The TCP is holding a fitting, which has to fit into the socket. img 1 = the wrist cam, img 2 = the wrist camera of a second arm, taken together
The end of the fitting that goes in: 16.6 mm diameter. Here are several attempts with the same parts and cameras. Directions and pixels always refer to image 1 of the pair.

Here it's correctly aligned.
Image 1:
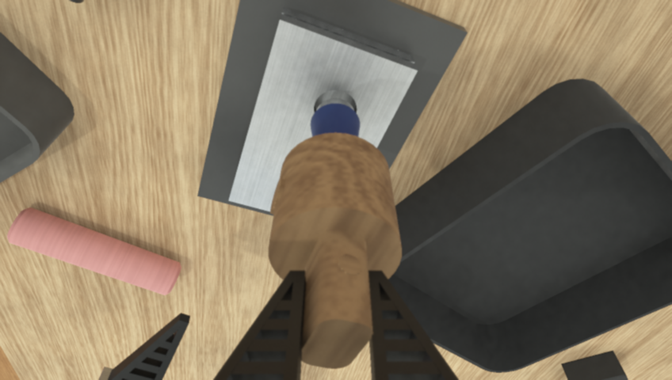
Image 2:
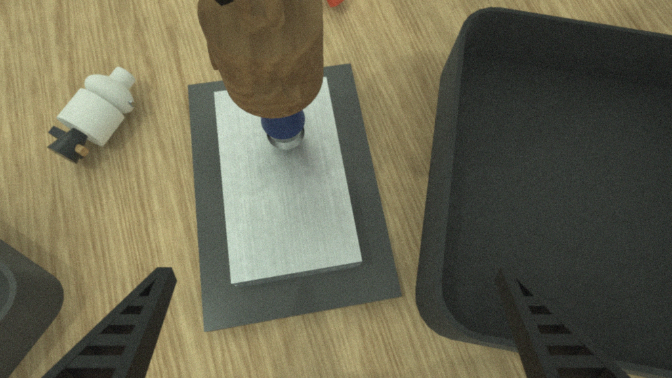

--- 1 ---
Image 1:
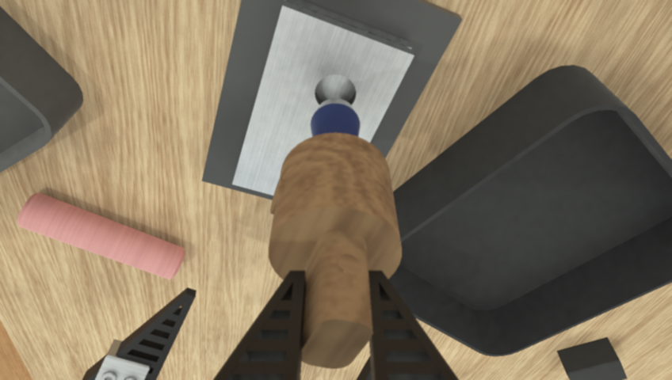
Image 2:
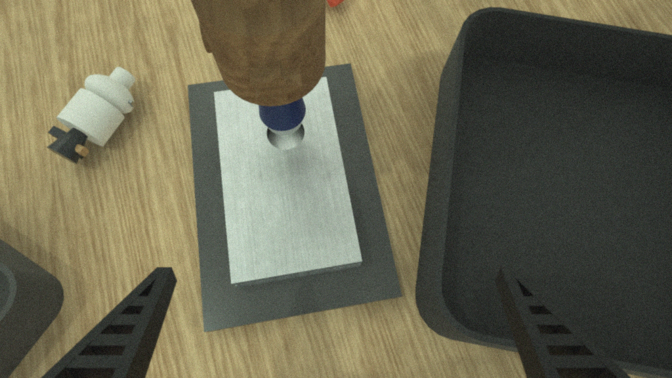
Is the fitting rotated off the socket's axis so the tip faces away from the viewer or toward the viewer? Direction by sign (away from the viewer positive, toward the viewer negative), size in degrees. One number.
0.0
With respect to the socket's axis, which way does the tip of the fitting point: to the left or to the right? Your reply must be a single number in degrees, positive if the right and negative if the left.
0.0
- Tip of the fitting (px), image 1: [335, 115]
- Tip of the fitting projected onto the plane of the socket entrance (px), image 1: [335, 97]
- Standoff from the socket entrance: 1.55 cm

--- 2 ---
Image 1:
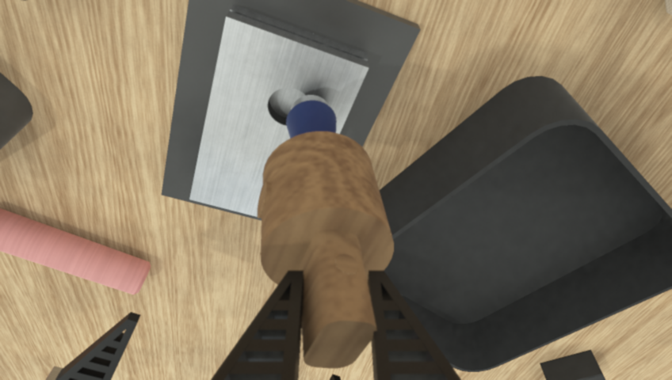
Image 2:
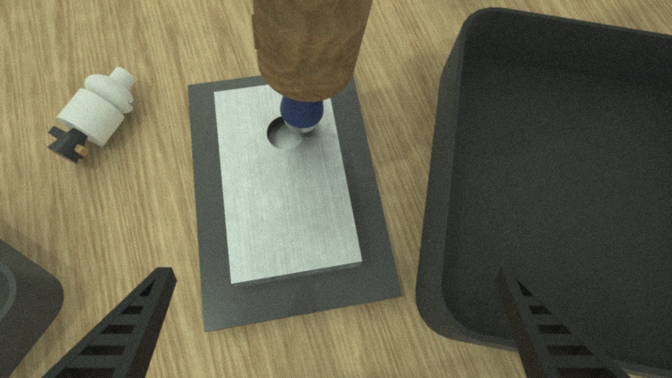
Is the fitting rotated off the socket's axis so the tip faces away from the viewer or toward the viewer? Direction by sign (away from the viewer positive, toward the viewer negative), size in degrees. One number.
-0.2
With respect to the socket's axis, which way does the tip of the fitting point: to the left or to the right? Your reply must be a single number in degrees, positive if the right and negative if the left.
-6.4
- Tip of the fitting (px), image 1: [310, 111]
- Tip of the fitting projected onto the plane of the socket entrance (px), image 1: [310, 106]
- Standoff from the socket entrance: 0.47 cm

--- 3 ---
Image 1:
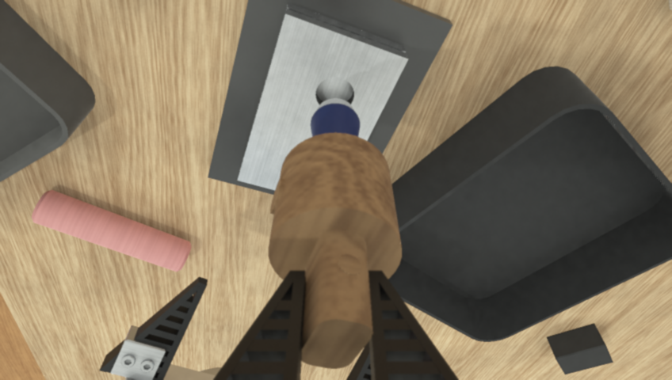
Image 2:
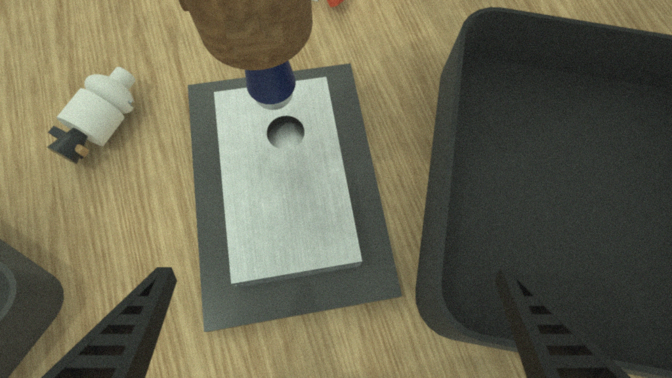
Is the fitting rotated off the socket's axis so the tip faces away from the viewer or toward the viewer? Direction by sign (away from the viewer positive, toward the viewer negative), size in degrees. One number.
0.7
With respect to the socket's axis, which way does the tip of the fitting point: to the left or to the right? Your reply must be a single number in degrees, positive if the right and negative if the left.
0.7
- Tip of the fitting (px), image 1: [335, 115]
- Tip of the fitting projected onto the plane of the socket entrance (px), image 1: [334, 85]
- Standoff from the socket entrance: 2.70 cm

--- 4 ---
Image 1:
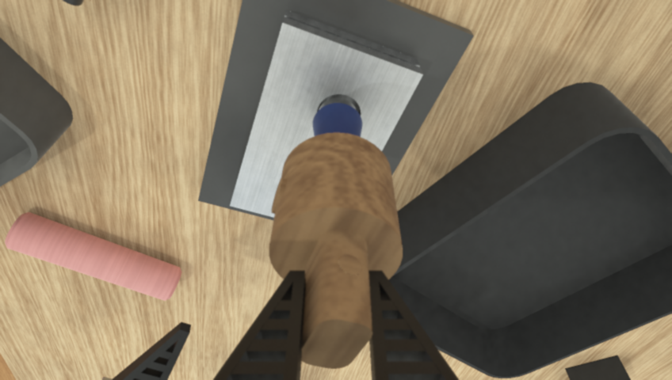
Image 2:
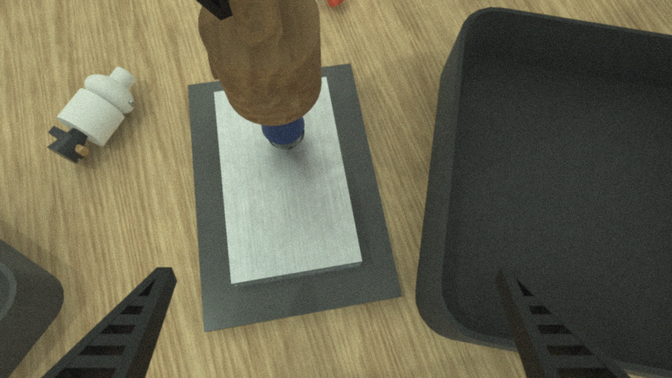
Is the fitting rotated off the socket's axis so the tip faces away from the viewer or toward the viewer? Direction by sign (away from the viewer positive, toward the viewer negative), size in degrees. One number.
-0.1
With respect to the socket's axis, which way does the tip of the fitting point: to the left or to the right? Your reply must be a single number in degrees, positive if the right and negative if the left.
0.6
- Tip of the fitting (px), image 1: [337, 114]
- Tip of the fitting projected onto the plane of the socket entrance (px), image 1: [337, 114]
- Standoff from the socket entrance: 0.02 cm
